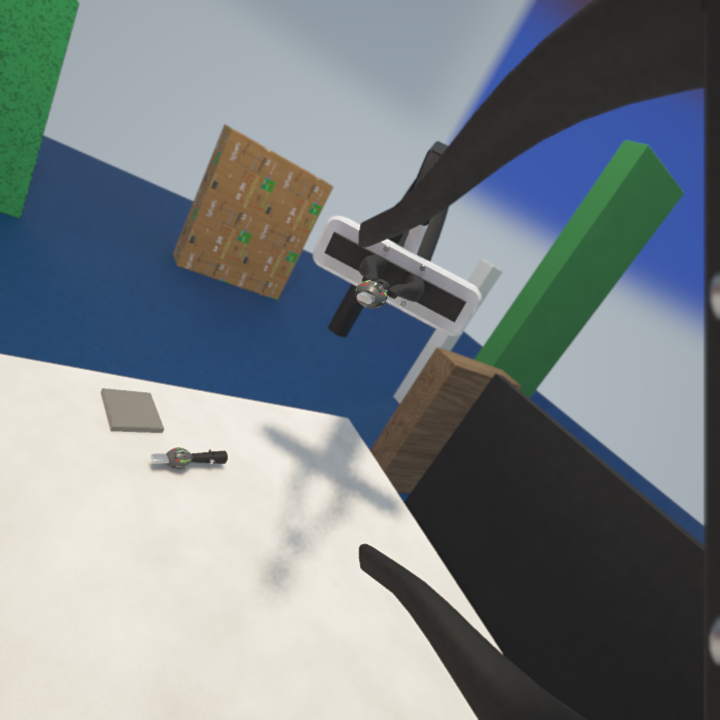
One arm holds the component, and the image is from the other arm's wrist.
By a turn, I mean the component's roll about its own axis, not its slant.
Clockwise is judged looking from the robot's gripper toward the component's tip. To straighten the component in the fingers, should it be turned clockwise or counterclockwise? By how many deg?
4.5° counterclockwise
